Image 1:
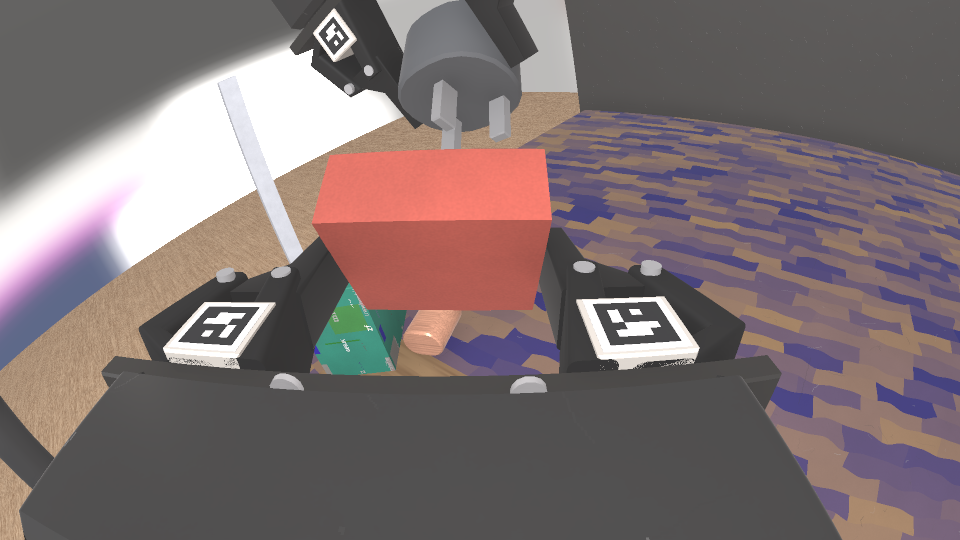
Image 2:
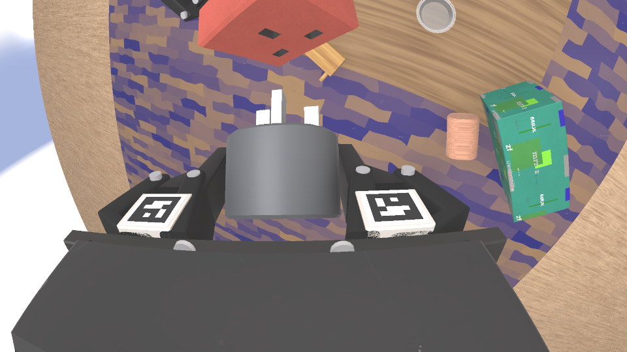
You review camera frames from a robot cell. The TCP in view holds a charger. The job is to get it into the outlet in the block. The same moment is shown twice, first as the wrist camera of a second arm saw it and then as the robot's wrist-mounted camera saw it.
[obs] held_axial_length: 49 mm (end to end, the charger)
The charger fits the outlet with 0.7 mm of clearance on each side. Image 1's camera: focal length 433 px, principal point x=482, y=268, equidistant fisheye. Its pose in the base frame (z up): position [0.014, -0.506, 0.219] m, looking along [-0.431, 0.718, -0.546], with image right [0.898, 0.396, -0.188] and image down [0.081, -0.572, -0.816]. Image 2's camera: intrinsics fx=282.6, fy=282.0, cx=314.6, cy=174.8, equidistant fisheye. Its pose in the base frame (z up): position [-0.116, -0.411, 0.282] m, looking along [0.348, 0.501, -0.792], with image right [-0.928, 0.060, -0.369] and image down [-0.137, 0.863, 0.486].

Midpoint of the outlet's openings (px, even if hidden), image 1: x=449, y=212
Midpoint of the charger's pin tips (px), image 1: x=457, y=135
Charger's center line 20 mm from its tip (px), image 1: x=459, y=92
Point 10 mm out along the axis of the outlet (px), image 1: x=450, y=186
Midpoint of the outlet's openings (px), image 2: x=281, y=38
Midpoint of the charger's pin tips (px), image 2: x=283, y=100
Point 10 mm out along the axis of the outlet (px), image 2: x=283, y=57
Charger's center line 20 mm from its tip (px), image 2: x=282, y=145
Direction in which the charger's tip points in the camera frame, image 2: [-0.02, -0.99, 0.16]
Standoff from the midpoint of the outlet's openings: 30.8 mm
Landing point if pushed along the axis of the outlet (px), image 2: x=276, y=38
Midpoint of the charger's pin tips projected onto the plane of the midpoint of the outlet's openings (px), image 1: x=453, y=208
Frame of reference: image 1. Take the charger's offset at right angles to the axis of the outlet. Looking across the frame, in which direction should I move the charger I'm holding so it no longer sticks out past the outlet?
To the left.
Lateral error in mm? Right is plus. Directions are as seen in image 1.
1.1 mm
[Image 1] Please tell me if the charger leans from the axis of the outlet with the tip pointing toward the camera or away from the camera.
Away
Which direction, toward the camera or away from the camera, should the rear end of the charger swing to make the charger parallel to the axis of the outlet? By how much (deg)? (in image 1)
9° away
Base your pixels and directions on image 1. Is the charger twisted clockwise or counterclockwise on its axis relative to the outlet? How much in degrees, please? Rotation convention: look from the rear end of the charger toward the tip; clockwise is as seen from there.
35° clockwise
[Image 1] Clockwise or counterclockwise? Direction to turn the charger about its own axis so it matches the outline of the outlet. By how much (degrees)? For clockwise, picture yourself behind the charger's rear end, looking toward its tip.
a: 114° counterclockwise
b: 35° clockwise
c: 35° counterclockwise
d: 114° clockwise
c
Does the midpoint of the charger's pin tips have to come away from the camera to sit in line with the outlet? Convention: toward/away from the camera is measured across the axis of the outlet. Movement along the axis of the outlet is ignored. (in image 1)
Yes
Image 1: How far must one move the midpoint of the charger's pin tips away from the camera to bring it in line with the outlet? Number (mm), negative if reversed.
2.0
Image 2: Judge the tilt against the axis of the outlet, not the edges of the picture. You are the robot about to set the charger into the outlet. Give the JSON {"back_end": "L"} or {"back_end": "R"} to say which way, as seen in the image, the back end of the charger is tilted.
{"back_end": "L"}
